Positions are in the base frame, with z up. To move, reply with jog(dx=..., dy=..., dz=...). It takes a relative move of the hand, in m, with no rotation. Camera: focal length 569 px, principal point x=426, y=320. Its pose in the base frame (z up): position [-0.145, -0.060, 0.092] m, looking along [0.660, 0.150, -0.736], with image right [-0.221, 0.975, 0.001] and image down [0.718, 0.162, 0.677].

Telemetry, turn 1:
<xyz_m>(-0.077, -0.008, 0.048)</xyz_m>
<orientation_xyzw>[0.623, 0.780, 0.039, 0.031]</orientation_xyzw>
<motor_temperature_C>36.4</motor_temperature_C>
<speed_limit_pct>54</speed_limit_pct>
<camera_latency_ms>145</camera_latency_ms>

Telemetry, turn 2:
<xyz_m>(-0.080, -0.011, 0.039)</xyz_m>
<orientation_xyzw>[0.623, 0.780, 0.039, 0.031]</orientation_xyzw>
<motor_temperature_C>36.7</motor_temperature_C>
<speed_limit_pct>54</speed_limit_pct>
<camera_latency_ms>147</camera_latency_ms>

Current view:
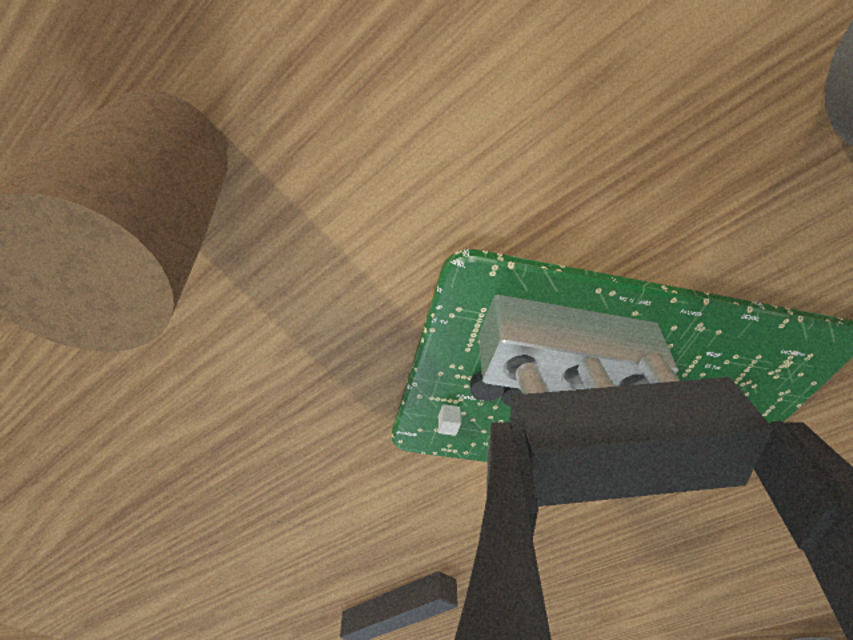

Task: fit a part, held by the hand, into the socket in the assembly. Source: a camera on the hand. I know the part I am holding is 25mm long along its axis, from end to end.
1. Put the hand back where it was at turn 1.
jog(dx=0.003, dy=0.003, dz=0.009)
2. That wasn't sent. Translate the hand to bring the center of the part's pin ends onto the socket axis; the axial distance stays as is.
jog(dx=0.005, dy=0.000, dz=0.000)
